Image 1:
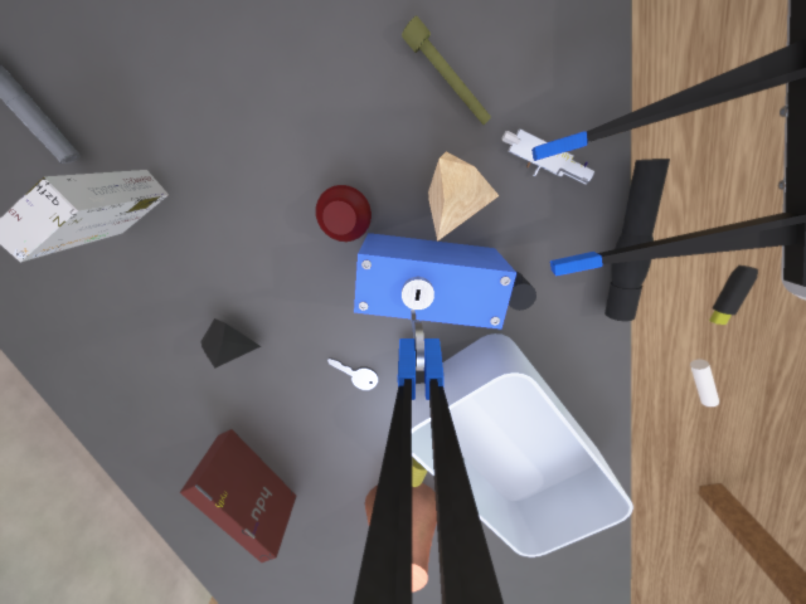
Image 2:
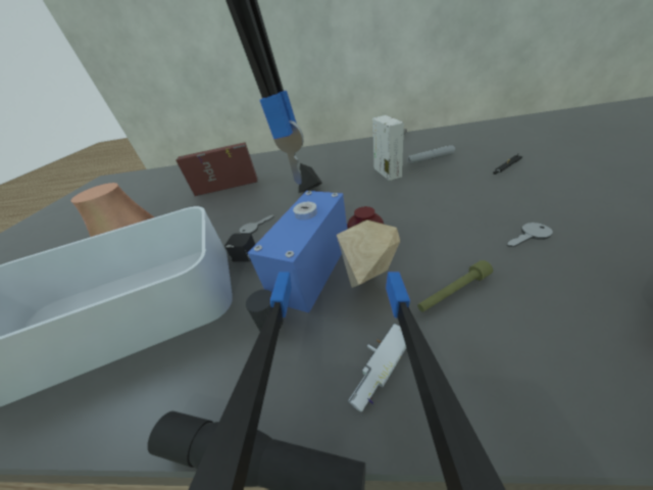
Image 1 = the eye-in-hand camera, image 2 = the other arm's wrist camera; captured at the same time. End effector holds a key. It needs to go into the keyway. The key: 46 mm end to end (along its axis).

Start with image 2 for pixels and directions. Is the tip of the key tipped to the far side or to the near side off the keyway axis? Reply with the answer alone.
far side

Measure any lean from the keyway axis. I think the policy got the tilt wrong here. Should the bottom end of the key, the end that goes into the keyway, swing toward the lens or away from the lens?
toward

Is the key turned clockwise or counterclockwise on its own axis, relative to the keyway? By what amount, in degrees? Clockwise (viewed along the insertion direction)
Hard to tell from this view: probably between 7° clockwise and 22° counterclockwise. I'd look again from closer, or from another side.

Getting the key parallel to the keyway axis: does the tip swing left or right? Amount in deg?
left, 1°

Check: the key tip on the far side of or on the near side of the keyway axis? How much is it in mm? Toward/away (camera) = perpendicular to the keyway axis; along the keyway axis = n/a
far side, 3.5 mm

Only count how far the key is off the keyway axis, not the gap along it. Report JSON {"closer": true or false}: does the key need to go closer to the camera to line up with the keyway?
{"closer": true}

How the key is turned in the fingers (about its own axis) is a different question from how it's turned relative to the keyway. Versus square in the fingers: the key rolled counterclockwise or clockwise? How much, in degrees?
Hard to tell from this view: somewhere between 11° clockwise and 17° counterclockwise. I'd look again from closer, or from another side.
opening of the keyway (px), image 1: x=417, y=295
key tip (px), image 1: x=412, y=311
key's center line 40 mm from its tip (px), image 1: x=419, y=350
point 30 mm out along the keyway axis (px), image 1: x=419, y=318
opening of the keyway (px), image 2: x=304, y=207
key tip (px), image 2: x=299, y=183
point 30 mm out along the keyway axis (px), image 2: x=296, y=172
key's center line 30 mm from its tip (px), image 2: x=290, y=144
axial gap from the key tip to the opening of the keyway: 19.3 mm
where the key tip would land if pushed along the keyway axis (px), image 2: x=304, y=205
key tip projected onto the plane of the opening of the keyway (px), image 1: x=412, y=297

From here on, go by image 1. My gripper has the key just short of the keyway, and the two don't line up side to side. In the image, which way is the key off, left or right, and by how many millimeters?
Left, 3.4 mm

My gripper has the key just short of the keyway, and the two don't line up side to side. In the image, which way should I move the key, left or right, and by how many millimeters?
Right, 3.4 mm
